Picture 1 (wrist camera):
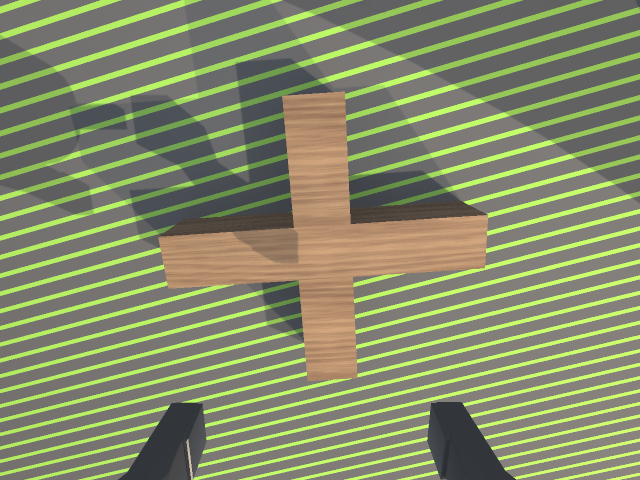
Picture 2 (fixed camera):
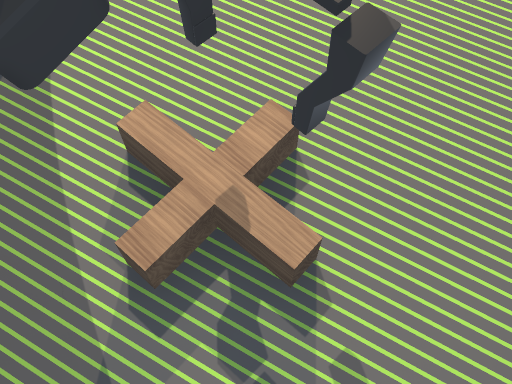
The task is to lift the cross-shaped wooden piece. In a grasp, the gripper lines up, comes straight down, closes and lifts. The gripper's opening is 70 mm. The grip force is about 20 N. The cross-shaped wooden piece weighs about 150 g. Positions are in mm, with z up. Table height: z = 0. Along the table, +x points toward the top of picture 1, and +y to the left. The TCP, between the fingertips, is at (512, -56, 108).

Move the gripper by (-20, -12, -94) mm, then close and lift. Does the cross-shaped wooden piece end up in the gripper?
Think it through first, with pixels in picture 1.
Open fingertips: (277, 326) and (401, 326)
Their height above the table: 14 mm
Way in: clear.
The fingers overlap it by 21 mm from their tips.
Width at the pads: 28 mm
Once gripped, the pads press on it about 5° from head-on.
Weight: about 150 g
Center of mass: (323, 242), 51 mm horizontally from the middle of where it's gripped
The pads can hold that.
Answer: Yes.
